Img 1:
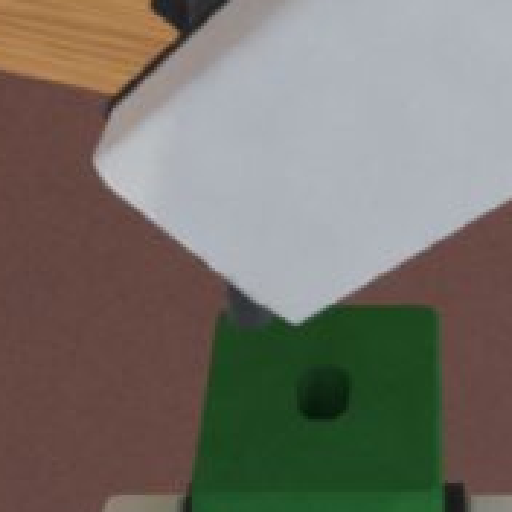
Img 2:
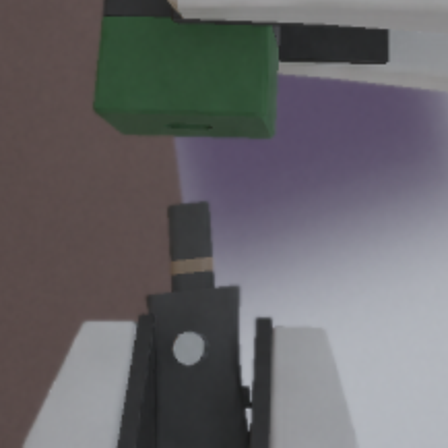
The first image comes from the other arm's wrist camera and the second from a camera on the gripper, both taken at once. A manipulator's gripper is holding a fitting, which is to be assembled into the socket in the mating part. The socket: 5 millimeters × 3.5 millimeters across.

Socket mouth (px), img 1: (323, 392)
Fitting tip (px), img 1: (252, 303)
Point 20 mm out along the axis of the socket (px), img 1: (316, 137)
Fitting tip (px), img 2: (188, 204)
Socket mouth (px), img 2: (188, 126)
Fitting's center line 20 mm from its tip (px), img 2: (201, 419)
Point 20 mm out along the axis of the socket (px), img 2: (173, 339)
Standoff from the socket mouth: 0.0072 m
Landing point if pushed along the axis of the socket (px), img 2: (193, 132)
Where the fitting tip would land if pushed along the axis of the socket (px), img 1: (257, 391)
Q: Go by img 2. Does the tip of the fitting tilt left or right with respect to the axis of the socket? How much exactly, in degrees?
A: Left, 7.6°
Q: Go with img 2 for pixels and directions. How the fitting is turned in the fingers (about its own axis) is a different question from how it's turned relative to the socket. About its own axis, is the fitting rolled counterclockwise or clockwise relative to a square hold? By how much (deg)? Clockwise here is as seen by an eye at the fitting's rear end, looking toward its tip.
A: Counterclockwise, 2.4°
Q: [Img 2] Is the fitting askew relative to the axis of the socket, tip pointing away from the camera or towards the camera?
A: Away
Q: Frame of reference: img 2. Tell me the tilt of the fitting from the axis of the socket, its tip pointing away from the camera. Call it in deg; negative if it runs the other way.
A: 2.1
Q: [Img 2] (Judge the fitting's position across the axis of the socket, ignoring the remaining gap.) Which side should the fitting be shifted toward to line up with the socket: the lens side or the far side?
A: the lens side
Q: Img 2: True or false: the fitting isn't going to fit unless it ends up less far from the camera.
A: True
